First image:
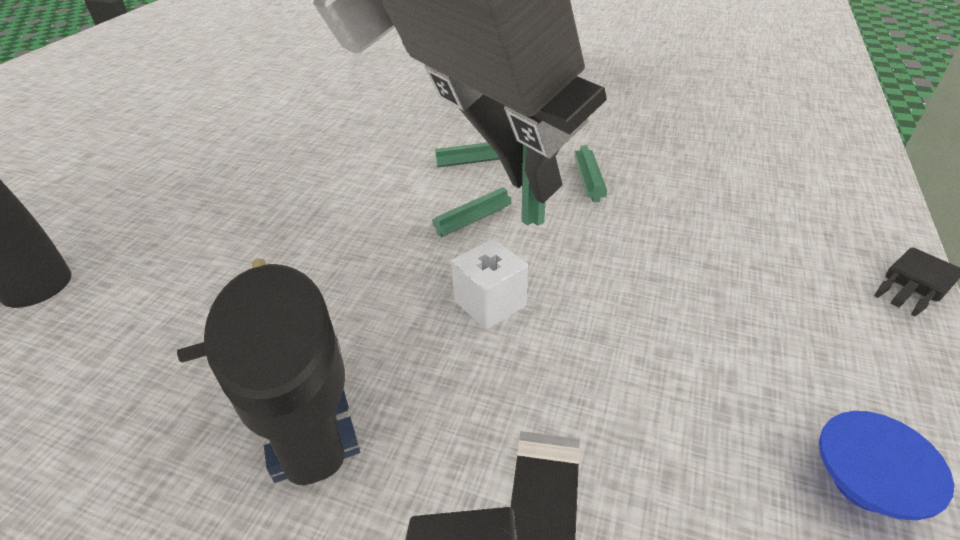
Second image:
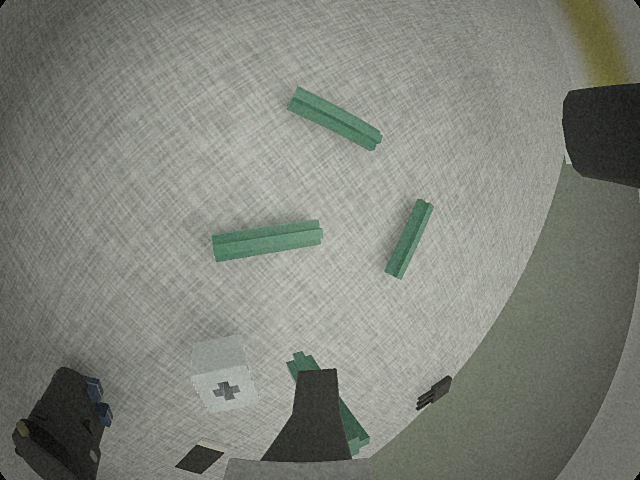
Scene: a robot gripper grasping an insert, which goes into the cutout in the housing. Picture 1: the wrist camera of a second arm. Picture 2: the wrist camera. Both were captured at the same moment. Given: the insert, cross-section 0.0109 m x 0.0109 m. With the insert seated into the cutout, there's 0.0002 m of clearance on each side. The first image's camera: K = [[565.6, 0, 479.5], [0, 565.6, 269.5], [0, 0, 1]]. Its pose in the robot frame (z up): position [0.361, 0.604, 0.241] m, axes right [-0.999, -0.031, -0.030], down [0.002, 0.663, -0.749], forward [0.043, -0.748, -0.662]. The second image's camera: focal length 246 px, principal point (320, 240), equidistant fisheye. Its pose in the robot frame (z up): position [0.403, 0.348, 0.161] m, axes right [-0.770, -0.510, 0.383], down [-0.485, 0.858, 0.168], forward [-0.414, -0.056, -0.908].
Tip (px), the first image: (533, 219)
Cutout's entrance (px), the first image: (489, 262)
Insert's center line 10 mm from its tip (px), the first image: (533, 201)
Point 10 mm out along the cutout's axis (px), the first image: (488, 244)
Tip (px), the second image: (299, 362)
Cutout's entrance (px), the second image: (226, 391)
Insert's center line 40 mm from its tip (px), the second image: (344, 435)
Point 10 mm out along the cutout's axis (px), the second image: (228, 407)
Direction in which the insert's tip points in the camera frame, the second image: [-0.38, -0.17, 0.91]
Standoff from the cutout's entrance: 2.9 mm
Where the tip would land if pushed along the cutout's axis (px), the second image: (297, 358)
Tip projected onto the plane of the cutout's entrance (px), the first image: (532, 224)

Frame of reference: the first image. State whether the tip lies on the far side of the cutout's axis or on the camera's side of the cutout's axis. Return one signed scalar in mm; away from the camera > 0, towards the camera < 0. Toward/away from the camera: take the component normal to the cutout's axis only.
27.8

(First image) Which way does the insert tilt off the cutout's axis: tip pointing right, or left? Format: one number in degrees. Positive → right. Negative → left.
0.0
